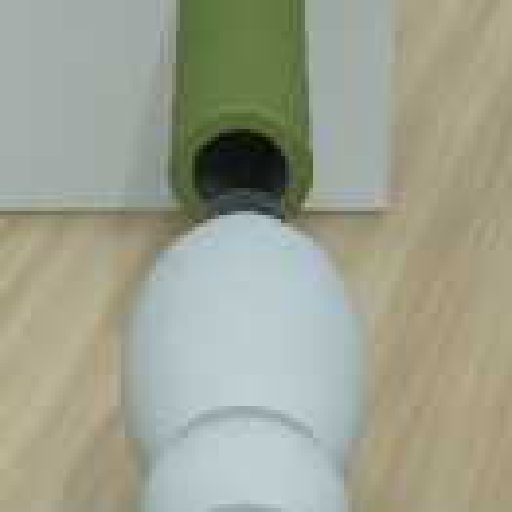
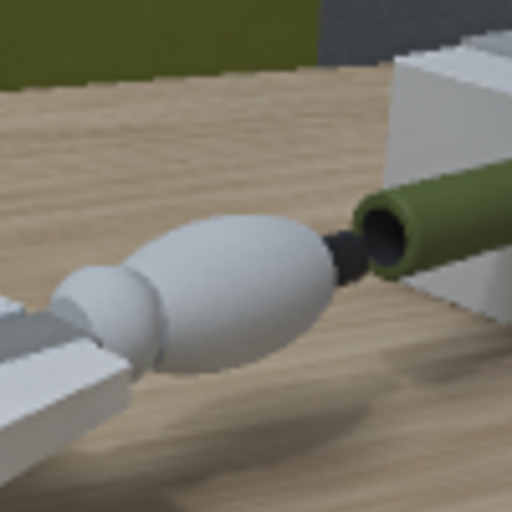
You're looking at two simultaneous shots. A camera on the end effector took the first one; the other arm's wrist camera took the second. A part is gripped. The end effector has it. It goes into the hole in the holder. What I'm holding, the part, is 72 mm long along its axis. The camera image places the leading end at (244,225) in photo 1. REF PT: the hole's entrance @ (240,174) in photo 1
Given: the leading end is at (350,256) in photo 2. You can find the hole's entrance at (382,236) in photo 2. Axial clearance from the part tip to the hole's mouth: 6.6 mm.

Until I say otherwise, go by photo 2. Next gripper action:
Shift the part 1.4 mm up in the image. Then guide it straight in.
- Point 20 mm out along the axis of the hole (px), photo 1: (240,290)
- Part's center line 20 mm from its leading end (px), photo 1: (244,348)
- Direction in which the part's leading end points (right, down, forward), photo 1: [0.00, -0.62, 0.79]
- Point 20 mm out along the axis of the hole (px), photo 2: (278,265)
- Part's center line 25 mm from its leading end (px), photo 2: (213,296)
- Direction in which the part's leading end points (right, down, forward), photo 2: [0.72, -0.23, 0.65]
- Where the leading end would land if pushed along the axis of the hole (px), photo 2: (383,247)
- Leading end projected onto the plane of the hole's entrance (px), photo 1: (244,188)
